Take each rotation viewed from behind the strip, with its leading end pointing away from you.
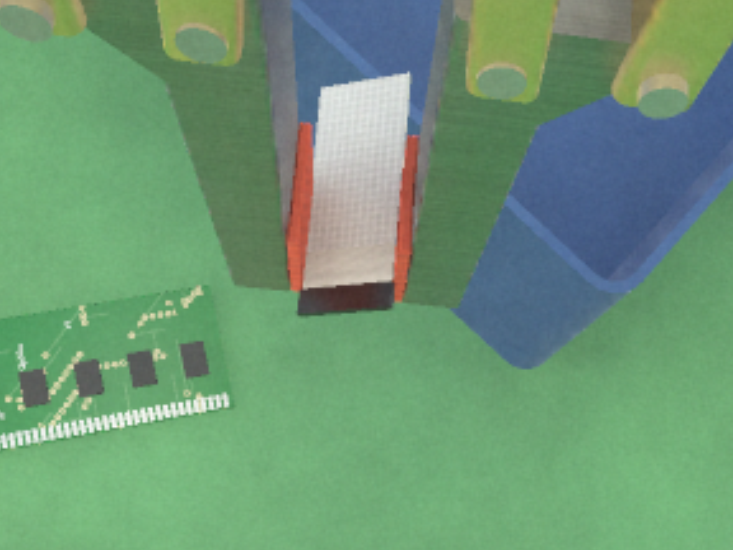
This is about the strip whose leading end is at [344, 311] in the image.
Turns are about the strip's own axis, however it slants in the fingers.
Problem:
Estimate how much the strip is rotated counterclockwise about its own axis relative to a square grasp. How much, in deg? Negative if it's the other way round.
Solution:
-25
